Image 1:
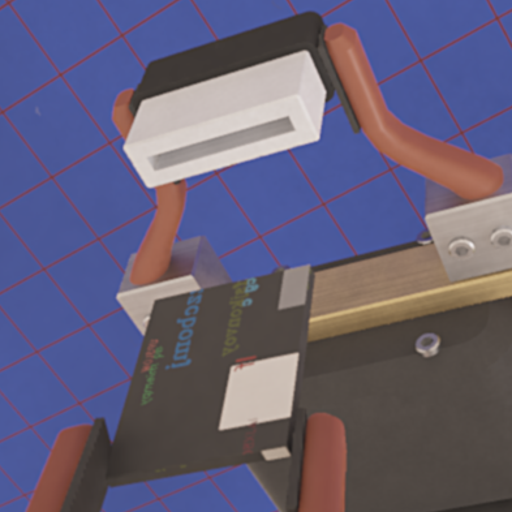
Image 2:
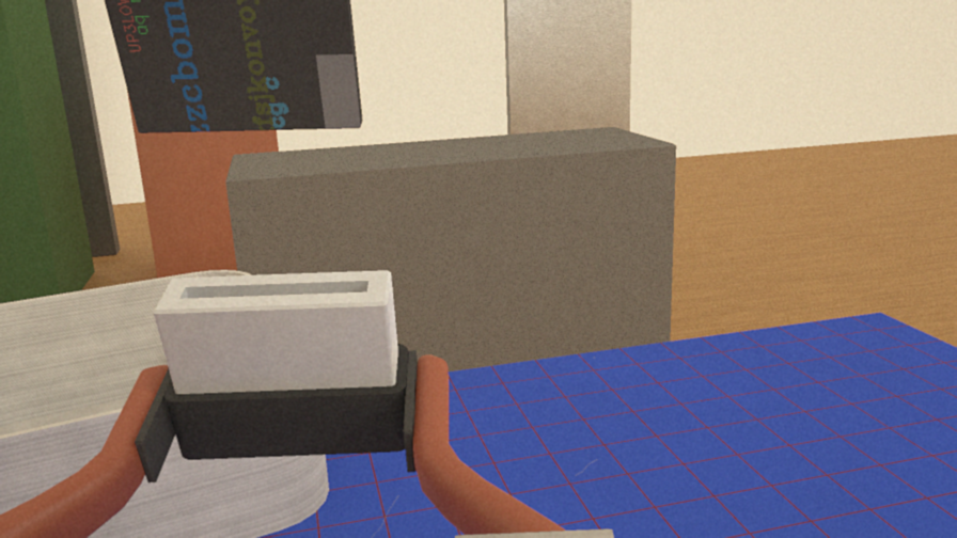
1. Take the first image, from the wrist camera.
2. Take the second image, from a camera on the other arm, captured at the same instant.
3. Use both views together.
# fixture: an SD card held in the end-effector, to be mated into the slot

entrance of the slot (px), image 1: [220, 144]

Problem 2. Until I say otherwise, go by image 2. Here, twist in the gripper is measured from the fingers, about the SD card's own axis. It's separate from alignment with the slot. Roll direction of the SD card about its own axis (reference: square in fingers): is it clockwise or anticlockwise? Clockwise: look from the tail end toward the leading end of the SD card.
anticlockwise
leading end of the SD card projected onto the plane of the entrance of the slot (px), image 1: [257, 179]

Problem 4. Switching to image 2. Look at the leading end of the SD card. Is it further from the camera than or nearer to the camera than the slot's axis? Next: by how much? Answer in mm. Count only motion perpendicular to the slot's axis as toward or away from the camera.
nearer, 8 mm

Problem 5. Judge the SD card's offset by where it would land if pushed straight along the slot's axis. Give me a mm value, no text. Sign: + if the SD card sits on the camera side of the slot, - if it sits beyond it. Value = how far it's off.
8
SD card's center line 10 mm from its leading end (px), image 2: [235, 36]
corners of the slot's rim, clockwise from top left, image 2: [185, 287], [368, 280], [367, 292], [179, 298]
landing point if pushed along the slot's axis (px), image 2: [286, 323]

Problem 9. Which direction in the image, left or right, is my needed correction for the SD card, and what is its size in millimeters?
Left, 1 mm

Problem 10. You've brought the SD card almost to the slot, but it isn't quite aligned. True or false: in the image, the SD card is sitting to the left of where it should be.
False
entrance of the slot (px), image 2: [275, 289]

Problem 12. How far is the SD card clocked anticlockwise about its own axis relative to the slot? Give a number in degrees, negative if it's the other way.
-2

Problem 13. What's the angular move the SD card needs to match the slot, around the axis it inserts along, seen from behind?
2 degrees counterclockwise
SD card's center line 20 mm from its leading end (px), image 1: [211, 392]
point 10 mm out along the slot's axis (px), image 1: [209, 181]
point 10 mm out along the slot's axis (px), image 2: [263, 223]
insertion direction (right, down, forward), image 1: [0.04, -0.68, 0.73]
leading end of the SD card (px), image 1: [233, 286]

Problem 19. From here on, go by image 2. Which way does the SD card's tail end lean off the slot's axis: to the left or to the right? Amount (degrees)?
0°
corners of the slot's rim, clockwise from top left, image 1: [146, 157], [288, 115], [296, 130], [154, 171]
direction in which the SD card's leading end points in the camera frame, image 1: [0.04, -0.68, 0.73]
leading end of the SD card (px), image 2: [251, 127]

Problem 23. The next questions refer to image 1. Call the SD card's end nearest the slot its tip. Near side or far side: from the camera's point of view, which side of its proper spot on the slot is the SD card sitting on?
Far side

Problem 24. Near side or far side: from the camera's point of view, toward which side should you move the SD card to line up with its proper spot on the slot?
Near side

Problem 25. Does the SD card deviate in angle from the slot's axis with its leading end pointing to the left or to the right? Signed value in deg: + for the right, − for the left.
0
